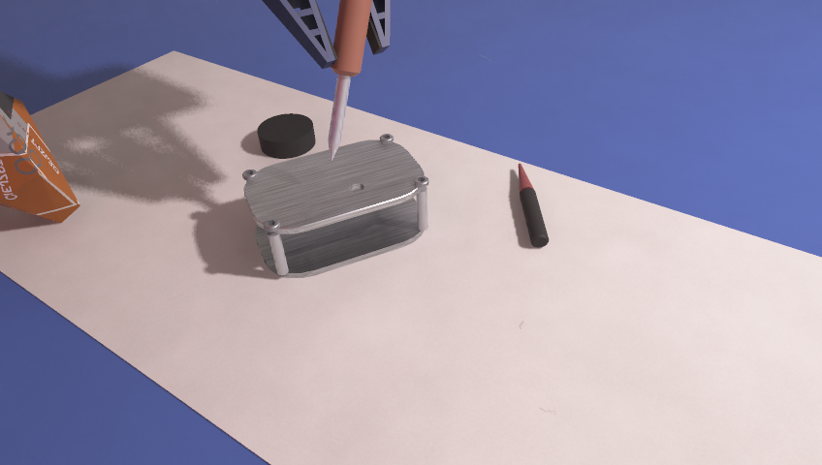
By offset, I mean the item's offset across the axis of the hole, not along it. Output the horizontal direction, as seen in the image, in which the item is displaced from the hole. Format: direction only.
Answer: left

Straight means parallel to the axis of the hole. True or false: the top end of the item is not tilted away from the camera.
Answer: False

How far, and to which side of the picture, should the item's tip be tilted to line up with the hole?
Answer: 16.1° to the right

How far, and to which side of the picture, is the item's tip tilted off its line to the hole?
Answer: 16.1° to the left

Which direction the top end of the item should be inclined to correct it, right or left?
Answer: It should be inclined to the left.
